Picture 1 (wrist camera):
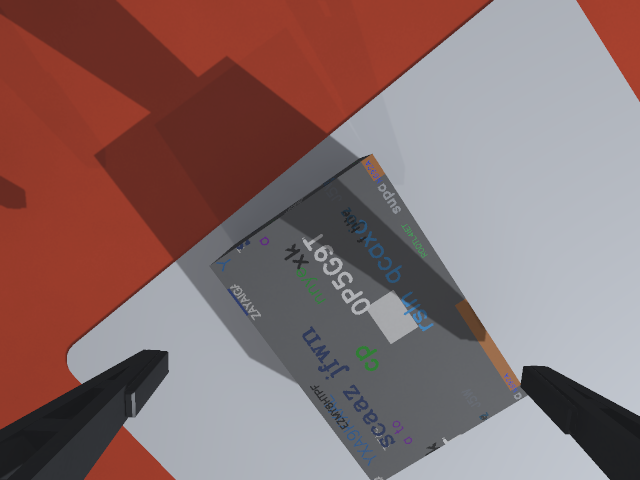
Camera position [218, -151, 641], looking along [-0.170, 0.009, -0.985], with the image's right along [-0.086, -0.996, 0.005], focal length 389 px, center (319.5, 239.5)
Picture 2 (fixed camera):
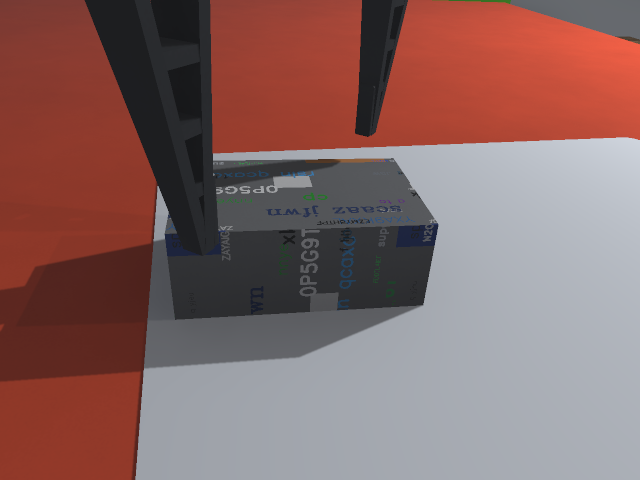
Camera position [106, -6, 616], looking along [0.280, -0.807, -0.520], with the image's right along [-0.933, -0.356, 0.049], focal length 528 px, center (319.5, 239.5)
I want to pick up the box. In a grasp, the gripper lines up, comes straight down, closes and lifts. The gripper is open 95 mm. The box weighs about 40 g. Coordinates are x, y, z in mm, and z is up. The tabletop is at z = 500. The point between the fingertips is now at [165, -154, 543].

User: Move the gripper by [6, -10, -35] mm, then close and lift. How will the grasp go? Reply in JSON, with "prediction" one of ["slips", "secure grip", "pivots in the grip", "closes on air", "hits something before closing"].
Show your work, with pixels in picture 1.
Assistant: Open fingertips: [233, 296] and [498, 308]
Their height above the table: 8 mm
Way in: clear.
The fingers overlap it by 26 mm from their tips.
Width at the pads: 72 mm
Once gripped, the pads press on it about 30° from head-on.
Weight: about 40 g
Center of mass: [366, 312], 1 mm horizontally from the middle of where it's gripped
The pads can hold that.
Answer: {"prediction": "secure grip"}

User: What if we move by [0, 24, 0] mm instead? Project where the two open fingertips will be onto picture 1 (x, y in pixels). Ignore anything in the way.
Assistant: [80, 368] and [432, 383]

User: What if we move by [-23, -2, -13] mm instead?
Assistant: [203, 409] and [505, 421]
